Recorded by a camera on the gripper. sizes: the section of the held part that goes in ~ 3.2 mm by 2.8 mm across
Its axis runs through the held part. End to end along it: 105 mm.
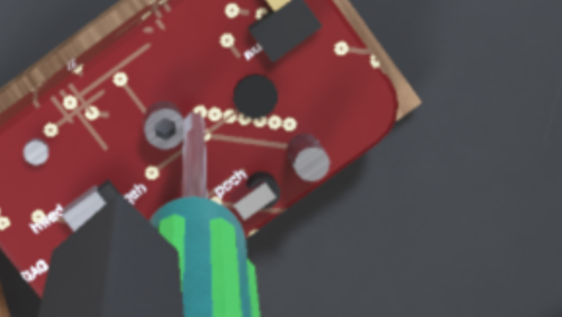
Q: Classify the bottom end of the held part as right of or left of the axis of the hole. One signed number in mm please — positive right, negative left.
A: 5
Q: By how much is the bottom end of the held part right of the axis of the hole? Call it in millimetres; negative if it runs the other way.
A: 5
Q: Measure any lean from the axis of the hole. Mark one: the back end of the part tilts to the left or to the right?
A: left
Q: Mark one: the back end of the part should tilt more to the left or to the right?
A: right
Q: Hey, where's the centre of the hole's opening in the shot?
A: (165, 129)
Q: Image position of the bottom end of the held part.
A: (194, 121)
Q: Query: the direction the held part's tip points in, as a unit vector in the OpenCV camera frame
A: [0.05, -0.20, 0.98]
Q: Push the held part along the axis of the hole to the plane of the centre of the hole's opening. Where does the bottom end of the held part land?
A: (194, 120)
